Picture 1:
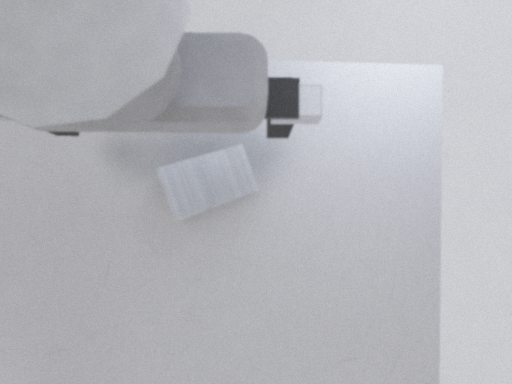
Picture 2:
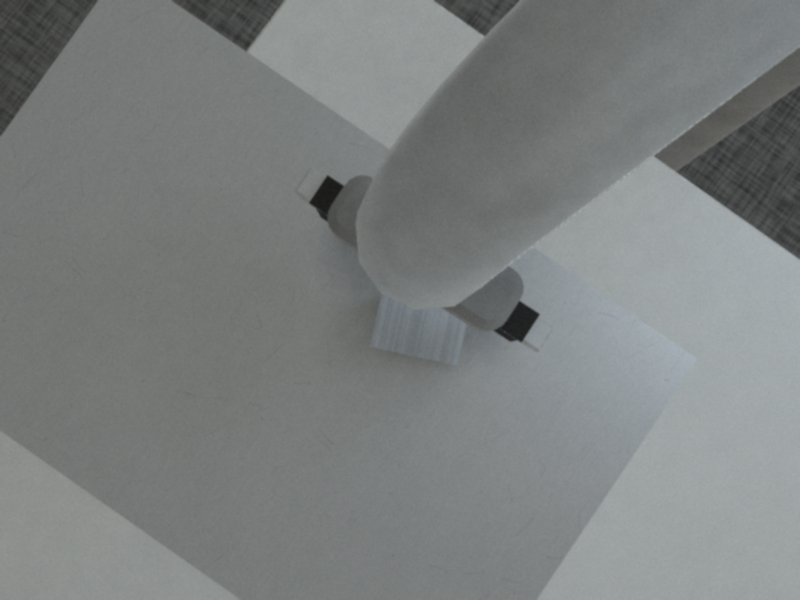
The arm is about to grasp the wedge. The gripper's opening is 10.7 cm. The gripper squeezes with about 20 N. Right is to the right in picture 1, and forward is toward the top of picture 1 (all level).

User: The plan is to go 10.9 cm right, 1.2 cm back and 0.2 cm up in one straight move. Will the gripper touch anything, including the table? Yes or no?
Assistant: No
